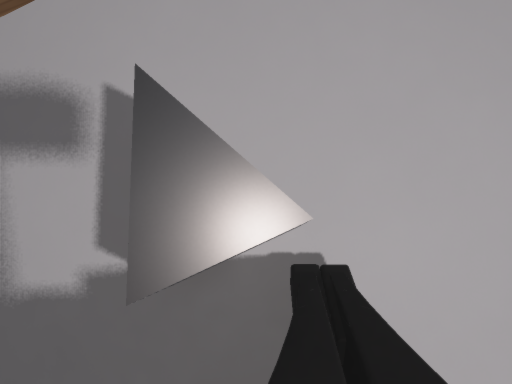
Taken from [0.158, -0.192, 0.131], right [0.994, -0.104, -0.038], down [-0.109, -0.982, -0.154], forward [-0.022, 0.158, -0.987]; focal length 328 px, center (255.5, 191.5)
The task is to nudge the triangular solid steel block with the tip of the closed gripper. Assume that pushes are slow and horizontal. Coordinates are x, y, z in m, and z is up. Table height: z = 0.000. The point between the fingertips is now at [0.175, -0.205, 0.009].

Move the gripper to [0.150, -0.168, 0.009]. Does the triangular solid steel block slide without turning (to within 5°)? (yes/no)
no

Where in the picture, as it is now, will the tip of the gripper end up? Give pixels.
[239, 183]

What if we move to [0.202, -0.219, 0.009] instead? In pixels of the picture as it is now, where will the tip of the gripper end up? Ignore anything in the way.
[399, 307]

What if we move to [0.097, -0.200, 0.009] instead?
[105, 282]

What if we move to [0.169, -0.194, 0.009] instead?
[297, 247]

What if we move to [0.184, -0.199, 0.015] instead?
[346, 256]

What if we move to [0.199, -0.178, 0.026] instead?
[389, 185]
